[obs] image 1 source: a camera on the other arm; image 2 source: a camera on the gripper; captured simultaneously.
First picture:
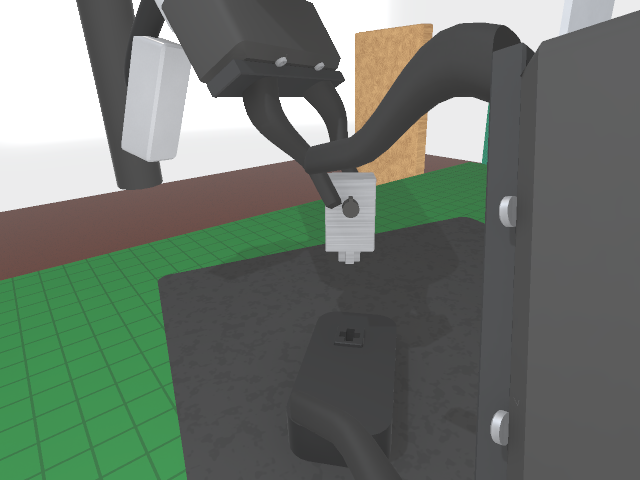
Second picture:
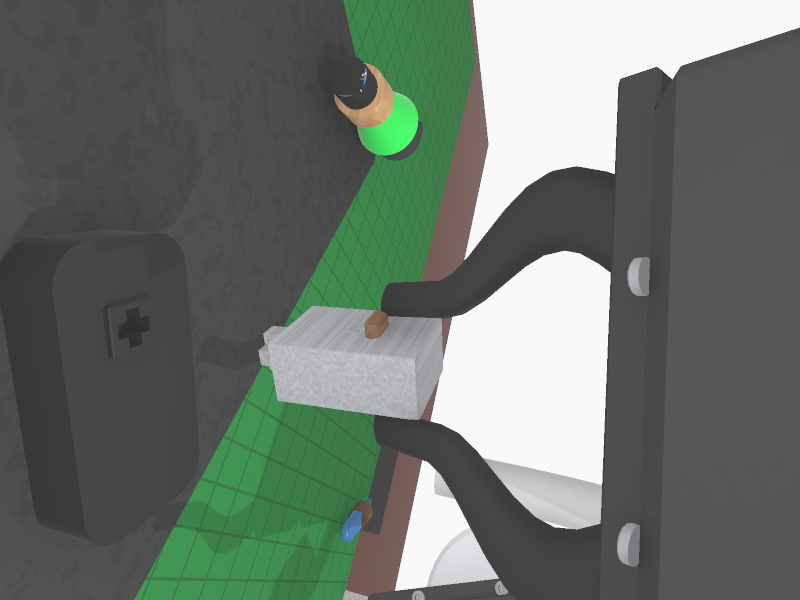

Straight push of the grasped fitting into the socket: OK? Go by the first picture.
No. Turn the grasped fitting 10.2 degrees clockwise, as seen from its rear end. Then slide it straight in.
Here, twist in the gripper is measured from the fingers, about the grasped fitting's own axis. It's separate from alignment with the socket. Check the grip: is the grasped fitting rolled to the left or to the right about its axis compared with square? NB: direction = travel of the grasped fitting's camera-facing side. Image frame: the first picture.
right
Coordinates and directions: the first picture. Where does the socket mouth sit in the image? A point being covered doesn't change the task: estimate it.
(349, 334)
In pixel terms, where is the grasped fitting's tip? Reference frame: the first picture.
(349, 259)
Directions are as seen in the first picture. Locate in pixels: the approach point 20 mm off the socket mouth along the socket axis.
(349, 301)
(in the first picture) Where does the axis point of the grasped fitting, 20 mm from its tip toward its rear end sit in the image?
(349, 221)
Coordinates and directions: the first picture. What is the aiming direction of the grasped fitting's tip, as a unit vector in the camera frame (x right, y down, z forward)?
[0.02, 0.94, 0.33]
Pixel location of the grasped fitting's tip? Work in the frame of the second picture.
(270, 347)
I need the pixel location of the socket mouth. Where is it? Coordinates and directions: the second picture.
(134, 327)
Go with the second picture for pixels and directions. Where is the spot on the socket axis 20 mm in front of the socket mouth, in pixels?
(193, 336)
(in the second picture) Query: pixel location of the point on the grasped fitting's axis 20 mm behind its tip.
(343, 355)
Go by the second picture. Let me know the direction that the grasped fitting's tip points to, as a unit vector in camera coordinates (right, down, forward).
[-0.95, -0.07, 0.31]
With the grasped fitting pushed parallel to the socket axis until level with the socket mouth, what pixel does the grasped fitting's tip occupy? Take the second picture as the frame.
(133, 328)
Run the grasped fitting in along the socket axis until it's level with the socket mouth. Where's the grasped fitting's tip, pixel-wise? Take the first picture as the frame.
(349, 334)
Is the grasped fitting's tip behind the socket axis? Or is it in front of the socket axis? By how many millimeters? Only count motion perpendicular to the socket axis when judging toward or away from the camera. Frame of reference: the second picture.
0 mm
